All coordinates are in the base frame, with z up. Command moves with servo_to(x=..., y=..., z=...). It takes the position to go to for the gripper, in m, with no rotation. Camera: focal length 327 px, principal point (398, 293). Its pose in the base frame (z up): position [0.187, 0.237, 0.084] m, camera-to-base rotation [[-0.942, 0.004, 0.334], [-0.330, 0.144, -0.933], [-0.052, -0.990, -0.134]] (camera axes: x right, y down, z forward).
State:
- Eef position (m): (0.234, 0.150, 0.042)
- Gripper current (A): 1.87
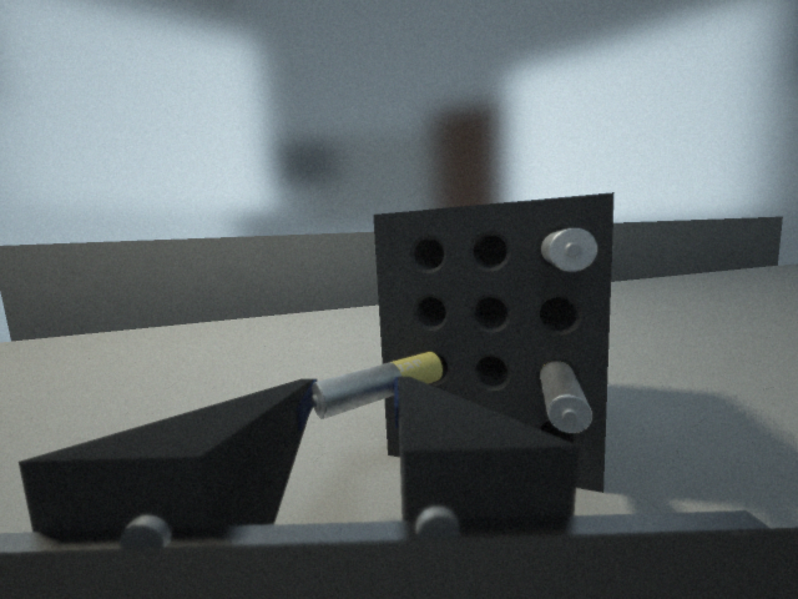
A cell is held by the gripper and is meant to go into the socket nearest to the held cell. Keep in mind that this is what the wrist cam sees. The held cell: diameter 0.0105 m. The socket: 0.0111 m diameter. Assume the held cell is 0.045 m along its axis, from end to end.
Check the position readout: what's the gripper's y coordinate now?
0.150 m

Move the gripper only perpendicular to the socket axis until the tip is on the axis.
servo_to(x=0.235, y=0.150, z=0.040)

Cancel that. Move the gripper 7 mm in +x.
servo_to(x=0.241, y=0.150, z=0.042)
